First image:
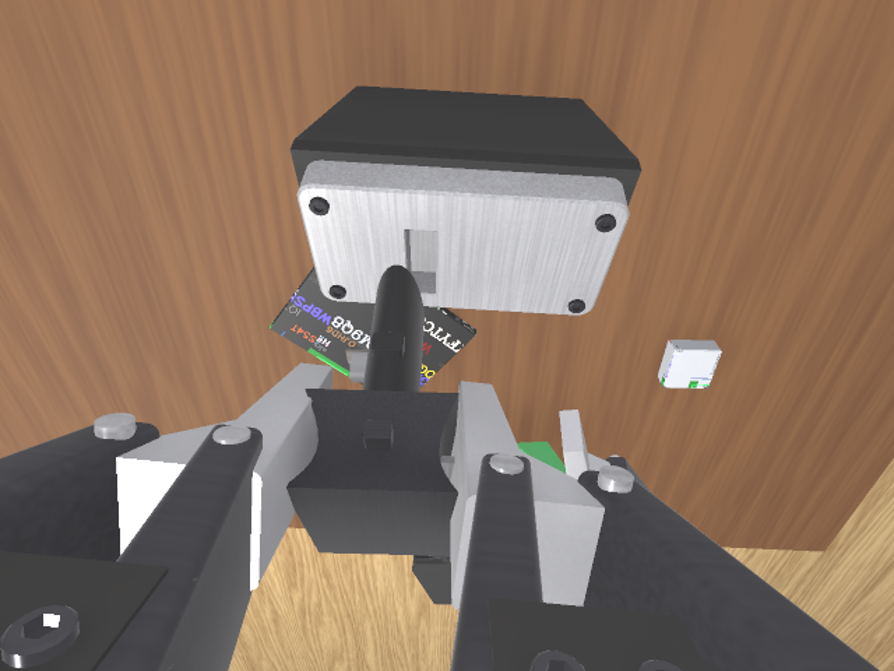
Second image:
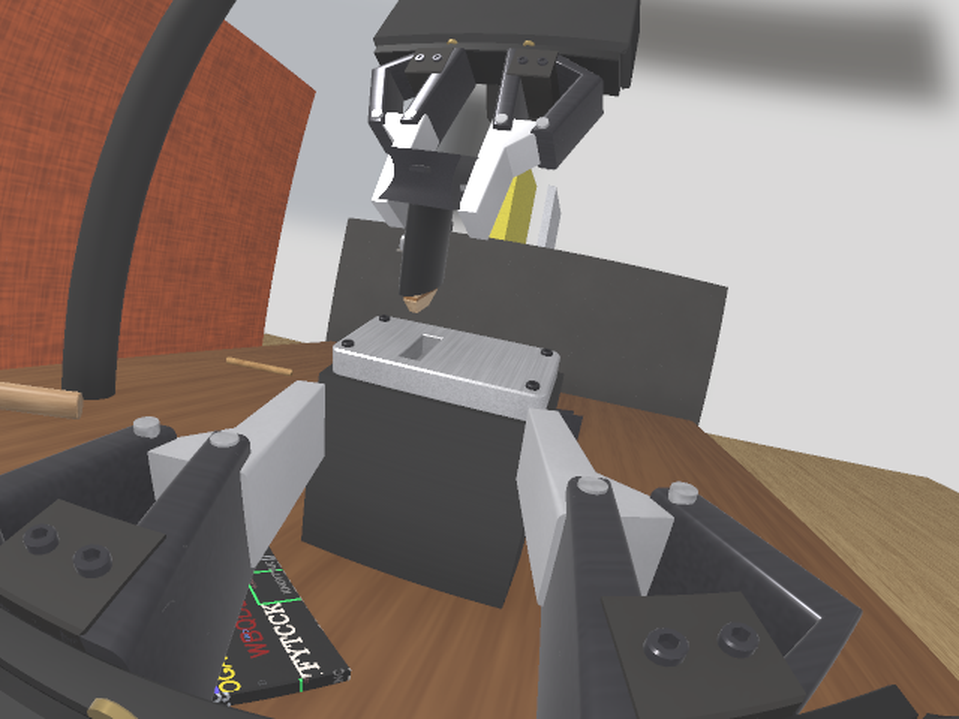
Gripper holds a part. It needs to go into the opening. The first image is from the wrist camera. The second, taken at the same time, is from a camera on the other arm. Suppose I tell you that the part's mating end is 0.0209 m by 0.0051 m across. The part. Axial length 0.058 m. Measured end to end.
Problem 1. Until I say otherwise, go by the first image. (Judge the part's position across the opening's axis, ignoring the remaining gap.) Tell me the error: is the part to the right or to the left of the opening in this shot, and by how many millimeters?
To the left, 3.8 millimeters
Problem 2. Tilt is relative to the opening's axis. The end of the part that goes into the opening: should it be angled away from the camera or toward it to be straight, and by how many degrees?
Toward the camera, 2°
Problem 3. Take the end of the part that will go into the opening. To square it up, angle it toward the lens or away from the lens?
Toward the lens
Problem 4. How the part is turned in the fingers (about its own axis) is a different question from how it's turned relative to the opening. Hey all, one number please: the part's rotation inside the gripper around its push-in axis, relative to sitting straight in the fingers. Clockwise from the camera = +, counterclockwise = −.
-4°
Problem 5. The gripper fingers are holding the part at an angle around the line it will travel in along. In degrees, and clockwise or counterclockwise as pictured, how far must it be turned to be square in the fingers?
4 degrees, clockwise
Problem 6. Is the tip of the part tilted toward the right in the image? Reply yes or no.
no
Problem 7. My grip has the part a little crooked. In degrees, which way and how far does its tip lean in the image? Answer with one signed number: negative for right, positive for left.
2°
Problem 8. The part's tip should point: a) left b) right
b
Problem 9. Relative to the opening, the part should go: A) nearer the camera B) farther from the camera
B
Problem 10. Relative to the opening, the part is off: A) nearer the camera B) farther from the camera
A
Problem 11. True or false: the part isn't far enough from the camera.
True
